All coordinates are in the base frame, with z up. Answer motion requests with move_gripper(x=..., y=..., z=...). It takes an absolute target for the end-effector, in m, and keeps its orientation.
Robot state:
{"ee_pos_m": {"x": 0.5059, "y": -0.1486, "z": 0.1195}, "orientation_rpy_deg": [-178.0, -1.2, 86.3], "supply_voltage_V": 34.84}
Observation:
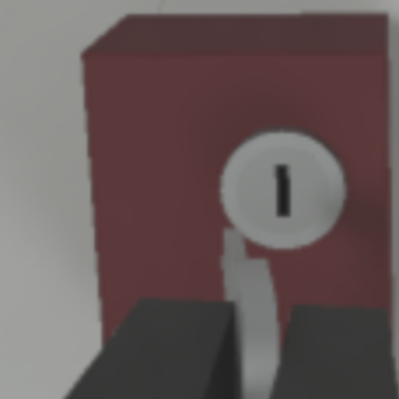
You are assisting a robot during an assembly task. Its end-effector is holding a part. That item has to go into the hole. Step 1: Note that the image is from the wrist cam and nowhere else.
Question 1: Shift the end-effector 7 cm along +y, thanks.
move_gripper(x=0.5059, y=-0.0786, z=0.1195)
